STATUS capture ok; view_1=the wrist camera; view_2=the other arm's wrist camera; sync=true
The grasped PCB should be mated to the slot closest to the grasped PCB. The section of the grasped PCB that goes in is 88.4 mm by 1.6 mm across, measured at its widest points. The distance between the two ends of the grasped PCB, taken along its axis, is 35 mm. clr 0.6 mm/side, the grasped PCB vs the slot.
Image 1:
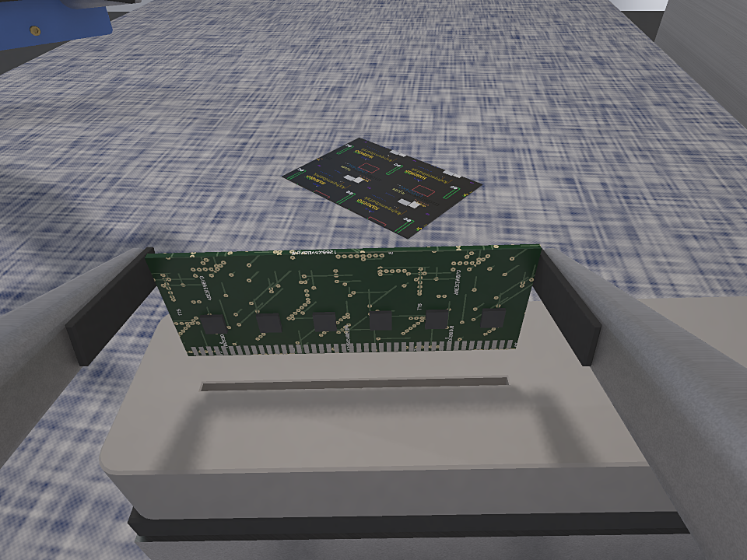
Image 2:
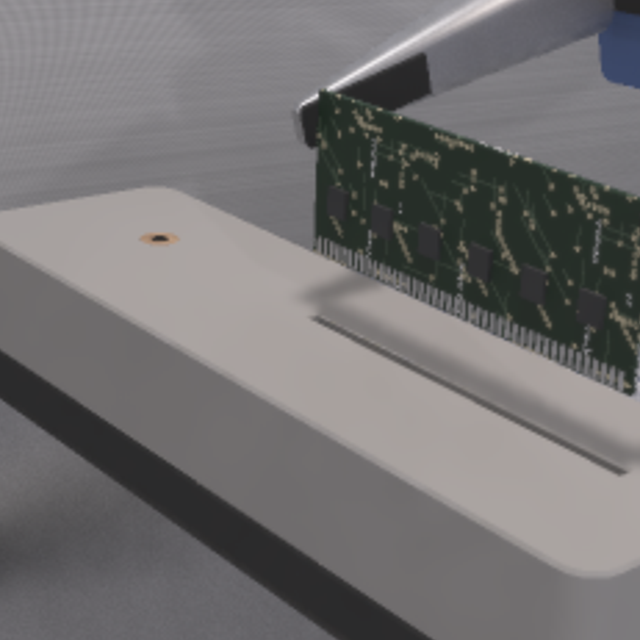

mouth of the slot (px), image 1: (354, 383)
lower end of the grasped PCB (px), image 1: (351, 350)
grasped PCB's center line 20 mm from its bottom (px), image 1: (346, 297)
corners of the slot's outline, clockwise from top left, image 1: (206, 382), (503, 376), (505, 384), (204, 390)
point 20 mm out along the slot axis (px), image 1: (349, 337)
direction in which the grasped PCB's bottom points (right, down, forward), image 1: [0.03, 0.75, 0.66]
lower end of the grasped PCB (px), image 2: (459, 316)
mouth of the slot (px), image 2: (453, 386)
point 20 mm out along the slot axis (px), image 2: (460, 290)
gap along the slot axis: 14.6 mm
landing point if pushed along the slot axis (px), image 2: (453, 386)
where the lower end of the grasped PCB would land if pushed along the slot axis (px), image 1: (354, 383)
